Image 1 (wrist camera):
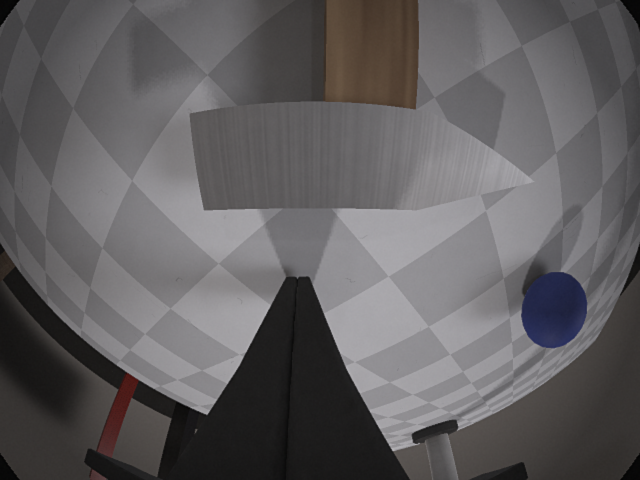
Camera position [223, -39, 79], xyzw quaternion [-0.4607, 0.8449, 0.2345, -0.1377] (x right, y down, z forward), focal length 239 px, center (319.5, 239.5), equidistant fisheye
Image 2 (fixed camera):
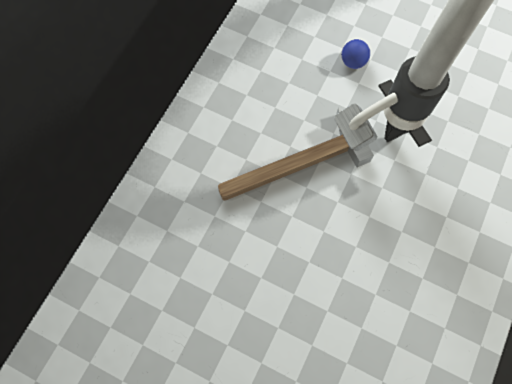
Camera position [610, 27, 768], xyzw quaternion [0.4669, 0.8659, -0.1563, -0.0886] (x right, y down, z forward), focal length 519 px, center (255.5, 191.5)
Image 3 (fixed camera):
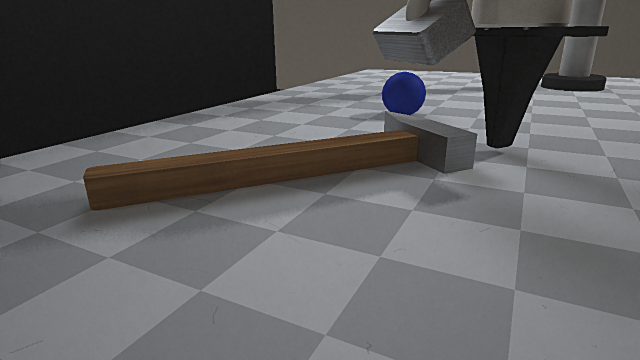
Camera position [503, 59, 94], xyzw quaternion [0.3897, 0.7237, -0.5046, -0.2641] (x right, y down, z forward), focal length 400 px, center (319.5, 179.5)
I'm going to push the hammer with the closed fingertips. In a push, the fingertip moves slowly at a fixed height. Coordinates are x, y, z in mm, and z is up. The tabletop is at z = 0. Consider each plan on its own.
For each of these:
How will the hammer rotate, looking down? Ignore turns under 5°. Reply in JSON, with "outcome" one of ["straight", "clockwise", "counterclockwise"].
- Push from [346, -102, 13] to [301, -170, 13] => {"outcome": "clockwise"}
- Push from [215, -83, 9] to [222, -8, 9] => {"outcome": "straight"}
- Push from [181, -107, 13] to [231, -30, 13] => {"outcome": "straight"}
